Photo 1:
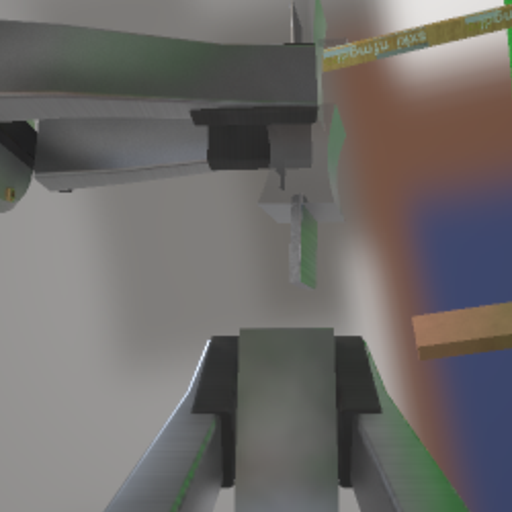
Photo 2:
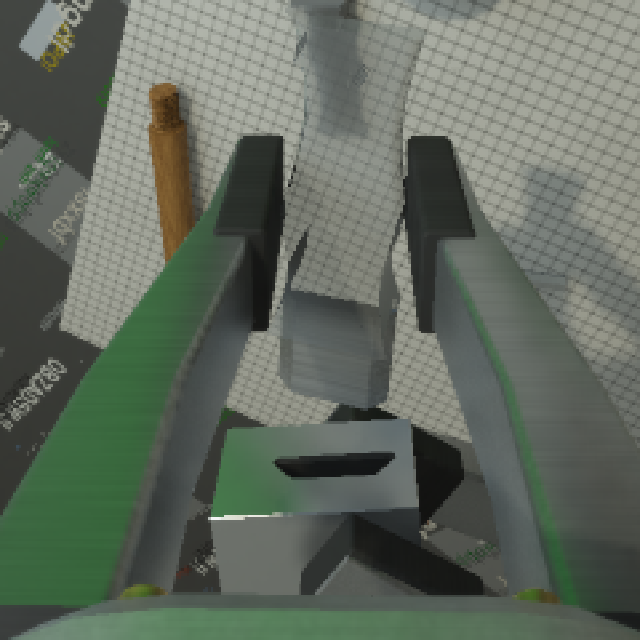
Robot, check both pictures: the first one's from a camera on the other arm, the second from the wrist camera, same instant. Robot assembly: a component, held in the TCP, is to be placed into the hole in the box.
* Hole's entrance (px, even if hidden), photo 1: (284, 338)
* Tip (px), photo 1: (302, 286)
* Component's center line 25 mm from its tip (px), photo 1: (303, 207)
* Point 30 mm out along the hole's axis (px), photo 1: (285, 243)
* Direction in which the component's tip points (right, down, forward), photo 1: [-0.03, 0.98, -0.20]
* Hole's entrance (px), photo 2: (334, 465)
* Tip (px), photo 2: (330, 395)
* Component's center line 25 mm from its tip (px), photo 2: (337, 307)
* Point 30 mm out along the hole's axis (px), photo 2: (324, 365)
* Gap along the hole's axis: 16 mm
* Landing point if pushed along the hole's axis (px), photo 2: (335, 447)
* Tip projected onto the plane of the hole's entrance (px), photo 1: (302, 338)

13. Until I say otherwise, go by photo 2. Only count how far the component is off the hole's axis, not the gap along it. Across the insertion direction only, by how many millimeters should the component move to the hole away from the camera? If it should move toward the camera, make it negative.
-5 mm

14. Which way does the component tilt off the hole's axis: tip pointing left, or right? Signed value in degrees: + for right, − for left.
-9

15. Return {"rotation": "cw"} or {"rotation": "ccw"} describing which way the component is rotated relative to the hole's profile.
{"rotation": "cw"}
